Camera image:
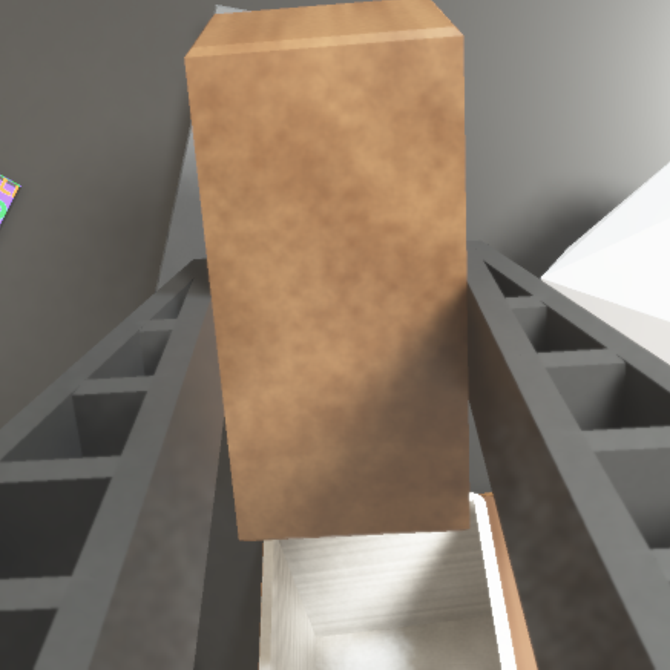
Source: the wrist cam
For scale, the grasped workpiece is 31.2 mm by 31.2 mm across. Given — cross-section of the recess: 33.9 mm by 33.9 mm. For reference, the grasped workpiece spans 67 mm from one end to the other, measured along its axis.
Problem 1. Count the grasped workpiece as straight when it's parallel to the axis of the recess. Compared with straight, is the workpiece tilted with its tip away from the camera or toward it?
It's tilted with its tip toward the camera.
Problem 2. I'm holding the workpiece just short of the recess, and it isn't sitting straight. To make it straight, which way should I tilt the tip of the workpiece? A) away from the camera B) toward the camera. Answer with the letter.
A
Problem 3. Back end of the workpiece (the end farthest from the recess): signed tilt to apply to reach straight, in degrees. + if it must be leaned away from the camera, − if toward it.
-14°
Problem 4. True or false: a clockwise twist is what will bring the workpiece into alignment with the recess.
True
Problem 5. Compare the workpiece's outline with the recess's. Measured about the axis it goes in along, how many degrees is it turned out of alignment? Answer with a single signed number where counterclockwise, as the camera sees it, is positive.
+2 degrees
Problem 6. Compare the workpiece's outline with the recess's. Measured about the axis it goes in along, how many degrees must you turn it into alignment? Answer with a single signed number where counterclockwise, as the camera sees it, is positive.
-2 degrees
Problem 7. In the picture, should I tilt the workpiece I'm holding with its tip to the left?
No
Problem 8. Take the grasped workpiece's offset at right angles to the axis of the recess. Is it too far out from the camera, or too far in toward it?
Too far out from the camera, 8 mm.
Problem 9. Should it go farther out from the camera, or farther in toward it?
Farther in toward the camera, 8 mm.
